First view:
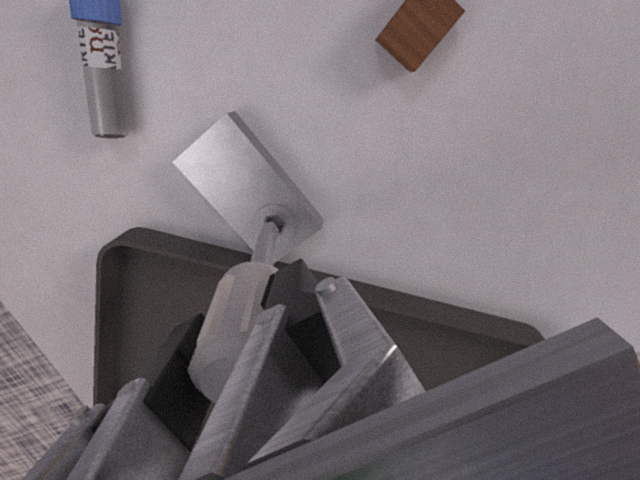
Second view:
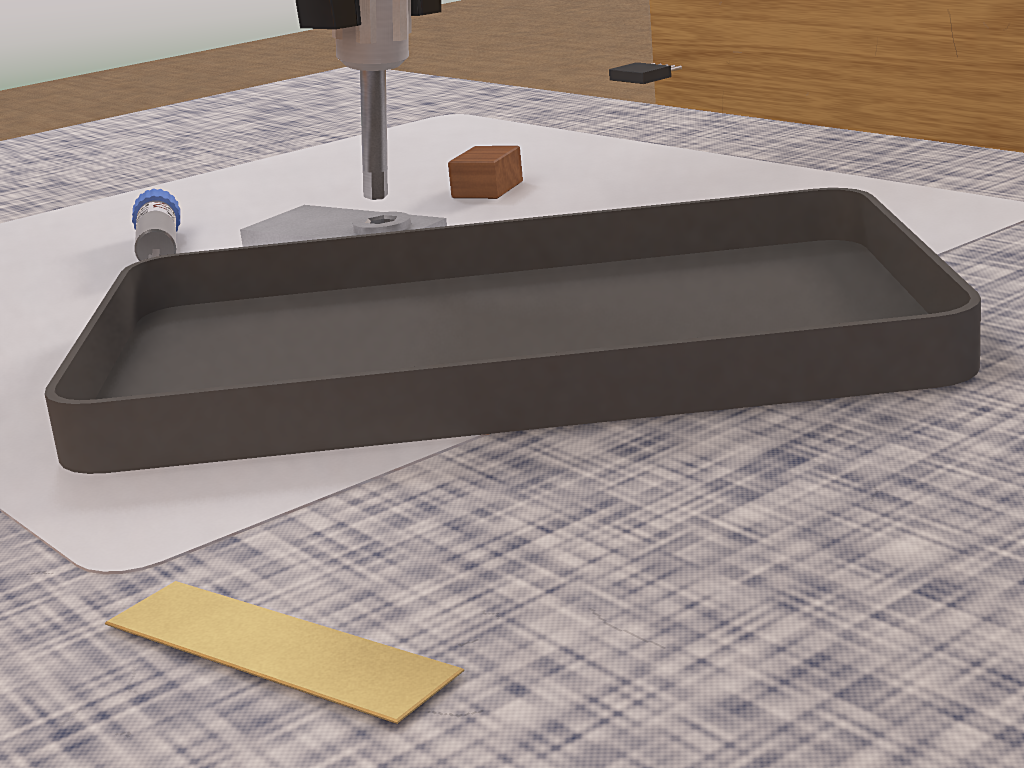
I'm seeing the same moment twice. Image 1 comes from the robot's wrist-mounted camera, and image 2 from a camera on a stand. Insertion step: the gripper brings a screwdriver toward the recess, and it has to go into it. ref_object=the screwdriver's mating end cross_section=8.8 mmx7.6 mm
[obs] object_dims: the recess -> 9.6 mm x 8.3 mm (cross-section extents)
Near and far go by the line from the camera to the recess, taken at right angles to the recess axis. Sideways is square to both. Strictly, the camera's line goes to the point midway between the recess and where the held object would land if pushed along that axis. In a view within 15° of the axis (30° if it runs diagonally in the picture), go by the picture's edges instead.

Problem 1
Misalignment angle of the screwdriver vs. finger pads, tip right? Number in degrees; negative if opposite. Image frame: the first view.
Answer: 1
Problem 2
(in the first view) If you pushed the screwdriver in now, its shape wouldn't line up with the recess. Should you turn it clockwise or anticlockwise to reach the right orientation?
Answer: Turn it anticlockwise.
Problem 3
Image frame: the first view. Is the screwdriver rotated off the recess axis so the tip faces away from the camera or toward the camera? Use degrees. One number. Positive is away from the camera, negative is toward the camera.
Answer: -2
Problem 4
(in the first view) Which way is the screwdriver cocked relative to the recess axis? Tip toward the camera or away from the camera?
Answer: toward
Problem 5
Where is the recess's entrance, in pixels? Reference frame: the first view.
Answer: [274, 225]
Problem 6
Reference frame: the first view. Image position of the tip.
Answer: [269, 229]
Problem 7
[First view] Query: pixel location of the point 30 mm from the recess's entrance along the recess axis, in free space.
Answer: [261, 251]
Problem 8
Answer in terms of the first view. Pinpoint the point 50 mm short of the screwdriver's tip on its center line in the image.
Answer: [255, 293]
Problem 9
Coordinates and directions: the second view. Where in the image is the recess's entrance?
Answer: [381, 219]
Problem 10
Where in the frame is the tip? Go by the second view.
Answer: [375, 196]
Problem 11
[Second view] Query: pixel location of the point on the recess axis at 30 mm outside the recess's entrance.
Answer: [370, 134]
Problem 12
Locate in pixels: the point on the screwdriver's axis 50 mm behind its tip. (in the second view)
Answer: [372, 53]
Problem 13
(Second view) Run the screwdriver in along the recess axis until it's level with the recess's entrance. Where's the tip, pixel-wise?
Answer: [378, 219]
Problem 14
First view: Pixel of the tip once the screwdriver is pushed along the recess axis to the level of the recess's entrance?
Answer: [272, 223]
